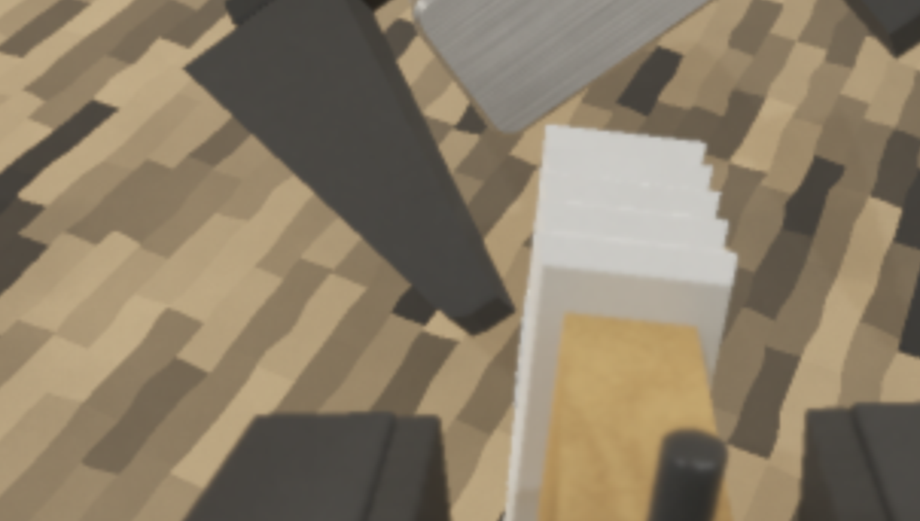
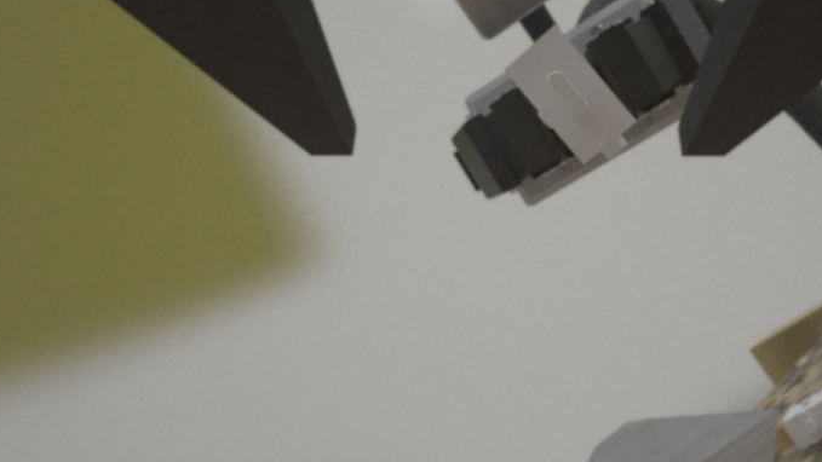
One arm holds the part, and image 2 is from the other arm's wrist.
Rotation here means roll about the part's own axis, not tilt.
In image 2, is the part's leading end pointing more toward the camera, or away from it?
Toward
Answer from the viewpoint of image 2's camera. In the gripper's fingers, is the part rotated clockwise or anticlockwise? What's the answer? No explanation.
Anticlockwise
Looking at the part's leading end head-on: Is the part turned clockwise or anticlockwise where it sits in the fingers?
Anticlockwise
